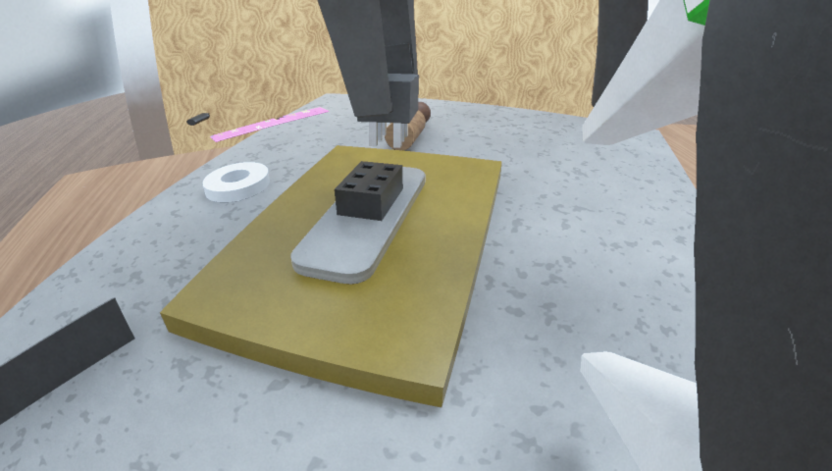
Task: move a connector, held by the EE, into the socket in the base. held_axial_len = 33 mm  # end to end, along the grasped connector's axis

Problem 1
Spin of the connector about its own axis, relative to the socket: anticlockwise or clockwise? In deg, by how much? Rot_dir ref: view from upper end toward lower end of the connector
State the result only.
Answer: Anticlockwise, 8.3°
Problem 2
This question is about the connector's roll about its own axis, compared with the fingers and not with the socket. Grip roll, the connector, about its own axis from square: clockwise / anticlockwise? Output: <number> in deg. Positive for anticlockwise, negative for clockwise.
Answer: 8.3
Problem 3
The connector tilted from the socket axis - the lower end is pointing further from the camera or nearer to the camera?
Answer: Nearer
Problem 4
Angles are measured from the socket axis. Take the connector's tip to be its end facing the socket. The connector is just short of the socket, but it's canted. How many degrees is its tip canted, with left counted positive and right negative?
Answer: +2.3°
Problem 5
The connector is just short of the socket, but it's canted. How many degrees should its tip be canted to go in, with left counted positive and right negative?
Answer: -2.3°
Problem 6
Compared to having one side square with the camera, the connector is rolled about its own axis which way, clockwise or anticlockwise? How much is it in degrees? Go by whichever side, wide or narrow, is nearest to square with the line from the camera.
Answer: Clockwise, 9.7°
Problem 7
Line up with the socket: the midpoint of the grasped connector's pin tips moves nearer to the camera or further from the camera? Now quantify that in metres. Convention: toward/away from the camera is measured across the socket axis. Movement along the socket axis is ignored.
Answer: Nearer, 0.0156 m
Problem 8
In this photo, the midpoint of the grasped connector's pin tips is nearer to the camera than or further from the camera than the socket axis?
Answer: Further
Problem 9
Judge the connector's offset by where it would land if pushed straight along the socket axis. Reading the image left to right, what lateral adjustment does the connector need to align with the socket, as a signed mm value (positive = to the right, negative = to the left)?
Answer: -10.6 mm
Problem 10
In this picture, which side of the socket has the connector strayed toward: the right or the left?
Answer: It has strayed toward the right.
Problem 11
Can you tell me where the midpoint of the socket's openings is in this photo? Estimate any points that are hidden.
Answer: (370, 176)
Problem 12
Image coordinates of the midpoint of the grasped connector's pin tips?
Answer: (389, 140)
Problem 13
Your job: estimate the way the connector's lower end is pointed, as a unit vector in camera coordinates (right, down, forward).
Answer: [-0.03, 0.89, 0.45]
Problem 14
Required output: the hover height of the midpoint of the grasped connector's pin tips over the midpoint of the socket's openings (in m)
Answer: 0.0130 m
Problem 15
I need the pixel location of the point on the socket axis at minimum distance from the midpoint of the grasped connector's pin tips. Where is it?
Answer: (368, 152)
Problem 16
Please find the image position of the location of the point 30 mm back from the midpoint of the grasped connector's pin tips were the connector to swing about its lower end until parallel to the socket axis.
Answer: (388, 84)
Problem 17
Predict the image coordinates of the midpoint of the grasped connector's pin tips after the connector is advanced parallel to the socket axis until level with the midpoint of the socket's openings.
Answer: (390, 163)
